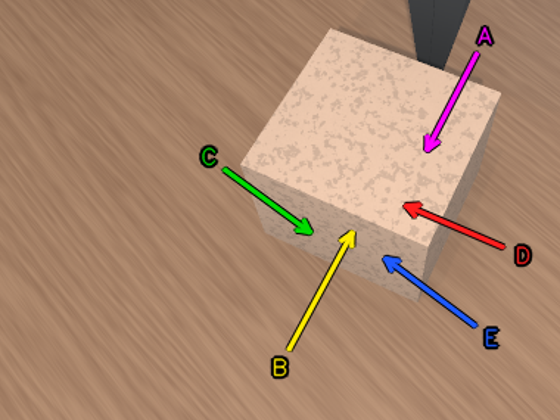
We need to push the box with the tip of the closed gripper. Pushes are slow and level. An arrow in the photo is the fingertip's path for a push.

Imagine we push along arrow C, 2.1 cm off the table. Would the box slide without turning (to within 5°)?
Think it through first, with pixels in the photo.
The push goes from [224, 169] to [310, 232].
In the photo, it goes mostly right.
The center of mass is at [374, 167]. Projected to the push's height, it's at [374, 176].
The push's line passes below the center of mass.
Pushing right, below the center of mass, turns it counterclockwise.
Answer: No.
